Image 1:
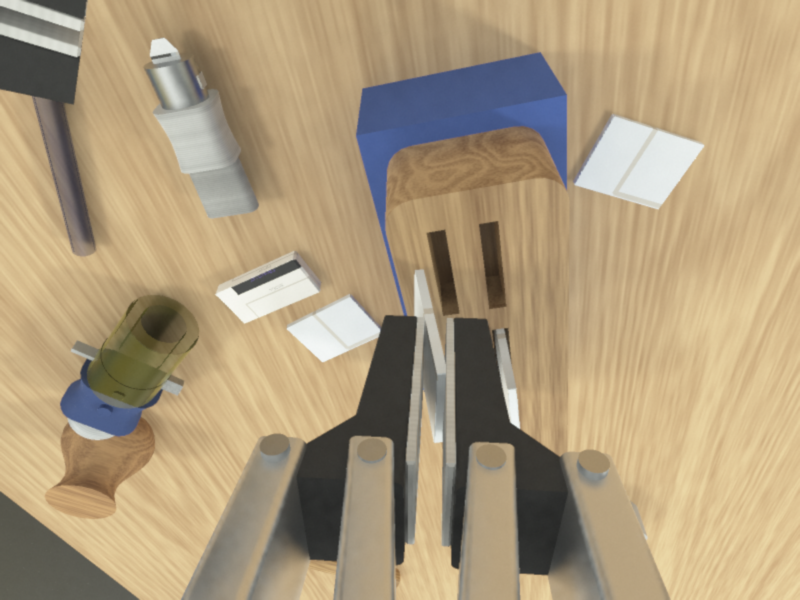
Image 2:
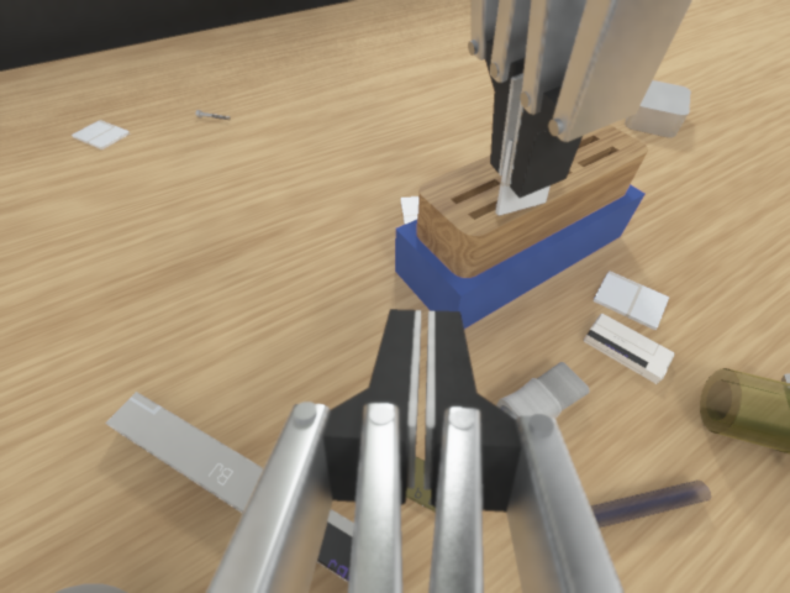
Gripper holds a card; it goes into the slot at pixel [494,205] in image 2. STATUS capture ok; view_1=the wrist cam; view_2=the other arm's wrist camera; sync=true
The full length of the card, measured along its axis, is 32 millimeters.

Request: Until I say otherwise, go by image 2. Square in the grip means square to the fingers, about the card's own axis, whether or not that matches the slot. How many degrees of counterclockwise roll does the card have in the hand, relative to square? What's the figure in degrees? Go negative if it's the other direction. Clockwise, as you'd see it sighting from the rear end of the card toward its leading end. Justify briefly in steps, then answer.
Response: Across its leading end, its midline runs from (496, 214) to (543, 201)
Square in the fingers, that would run from (496, 214) to (543, 201)
So it's rolled about 0°
So: 0
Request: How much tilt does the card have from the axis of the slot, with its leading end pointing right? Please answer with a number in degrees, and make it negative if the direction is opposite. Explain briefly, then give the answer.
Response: Leading end at (520, 208)
10 mm back along its center line: (525, 187)
If it were straight, that would be at (526, 188)
The difference has a component of 1.5 px left
At about 2.52 px/mm, that's 1.5 / 2.52 = 0.6 mm
Its rear end leans asin(0.6 / 10) = 3° that way, so its leading end points right
So: 3
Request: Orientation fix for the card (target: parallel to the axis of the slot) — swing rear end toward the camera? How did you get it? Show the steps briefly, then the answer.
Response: If it were straight, the card would be seen about 52° from end-on
It's seen about 58° from end-on
Its rear end leans 58 - 52 = 6° away from the camera, so its leading end points toward the camera
So: Yes
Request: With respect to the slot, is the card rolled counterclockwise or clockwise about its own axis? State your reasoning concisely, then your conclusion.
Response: Across its leading end, its midline runs from (496, 214) to (543, 201)
Matched to the slot, that would run from (500, 217) to (540, 199)
So it's rolled about 10° clockwise
So: Clockwise
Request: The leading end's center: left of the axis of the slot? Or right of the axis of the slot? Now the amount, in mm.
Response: Right, 10.9 mm
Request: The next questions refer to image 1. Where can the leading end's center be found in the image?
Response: (418, 306)
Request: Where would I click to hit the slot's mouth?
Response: (444, 275)
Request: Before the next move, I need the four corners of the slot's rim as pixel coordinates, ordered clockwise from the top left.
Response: (426, 232), (445, 229), (459, 313), (443, 316)
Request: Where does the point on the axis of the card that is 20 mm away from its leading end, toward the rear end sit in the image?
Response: (431, 366)
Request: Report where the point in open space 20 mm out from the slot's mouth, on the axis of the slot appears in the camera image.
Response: (450, 334)
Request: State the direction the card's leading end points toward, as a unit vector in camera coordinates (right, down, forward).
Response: [-0.12, -0.67, 0.73]
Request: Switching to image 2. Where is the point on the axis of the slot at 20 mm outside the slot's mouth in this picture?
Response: (504, 165)
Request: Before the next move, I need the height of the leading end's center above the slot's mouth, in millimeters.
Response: 0.5 mm
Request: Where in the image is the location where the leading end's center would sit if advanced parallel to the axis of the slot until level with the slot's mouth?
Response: (520, 208)
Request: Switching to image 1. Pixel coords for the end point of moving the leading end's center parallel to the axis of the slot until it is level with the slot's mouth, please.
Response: (418, 304)
